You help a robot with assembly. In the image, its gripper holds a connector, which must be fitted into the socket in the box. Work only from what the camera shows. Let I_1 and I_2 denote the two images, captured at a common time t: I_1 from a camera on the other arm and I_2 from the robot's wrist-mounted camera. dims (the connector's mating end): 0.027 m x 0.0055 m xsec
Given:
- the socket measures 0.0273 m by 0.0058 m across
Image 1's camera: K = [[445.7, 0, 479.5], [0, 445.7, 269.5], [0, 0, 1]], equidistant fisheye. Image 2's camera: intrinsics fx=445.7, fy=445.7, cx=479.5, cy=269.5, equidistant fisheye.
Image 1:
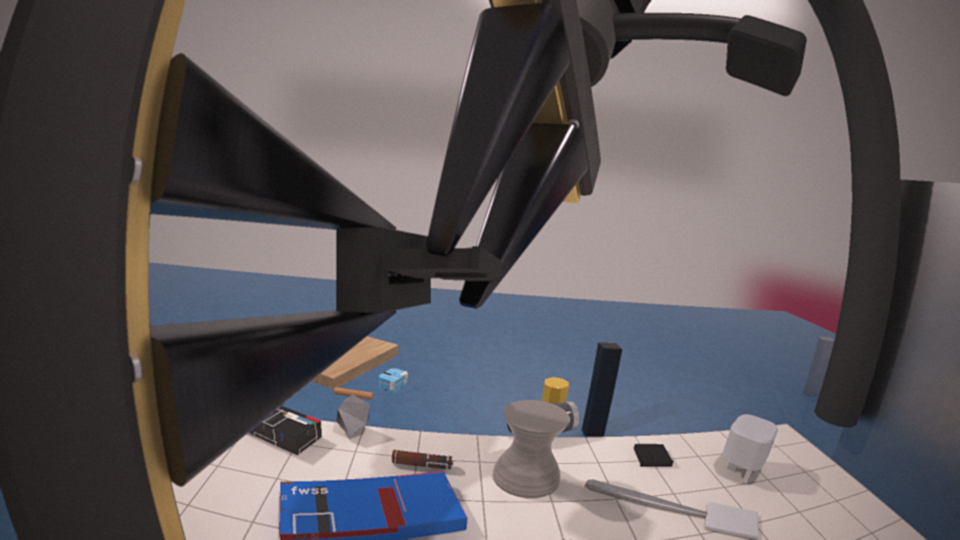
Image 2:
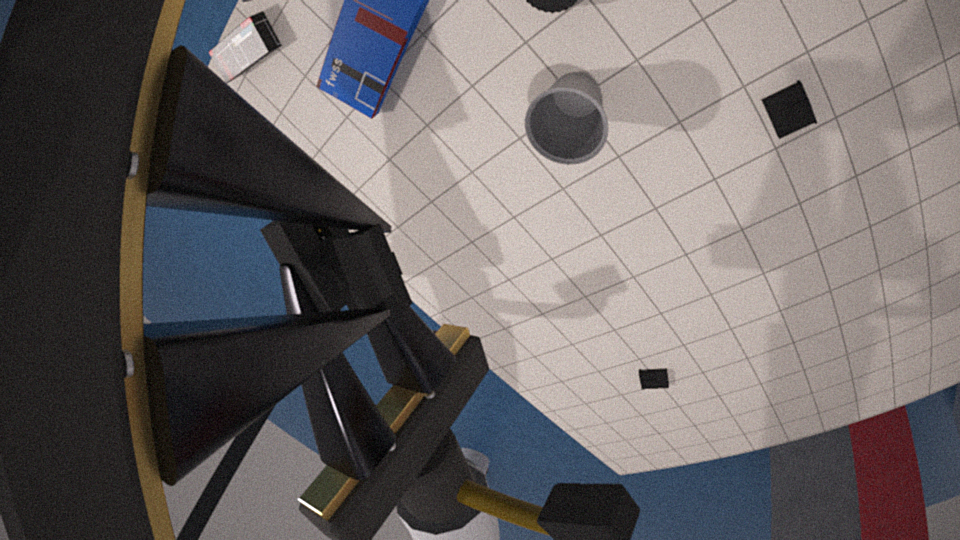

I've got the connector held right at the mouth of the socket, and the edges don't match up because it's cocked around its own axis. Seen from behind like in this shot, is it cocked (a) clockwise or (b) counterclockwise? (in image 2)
a
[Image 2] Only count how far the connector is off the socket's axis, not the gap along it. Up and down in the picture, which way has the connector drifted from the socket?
Down
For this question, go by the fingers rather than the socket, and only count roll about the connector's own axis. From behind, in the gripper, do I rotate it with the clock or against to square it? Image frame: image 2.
with
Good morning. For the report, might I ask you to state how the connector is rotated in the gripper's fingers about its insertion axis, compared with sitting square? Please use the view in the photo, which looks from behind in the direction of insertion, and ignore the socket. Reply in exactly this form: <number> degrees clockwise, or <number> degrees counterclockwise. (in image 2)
28 degrees counterclockwise
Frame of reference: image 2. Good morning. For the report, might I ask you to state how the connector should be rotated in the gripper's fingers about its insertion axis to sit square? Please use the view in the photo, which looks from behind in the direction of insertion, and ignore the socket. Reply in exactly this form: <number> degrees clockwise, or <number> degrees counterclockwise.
28 degrees clockwise
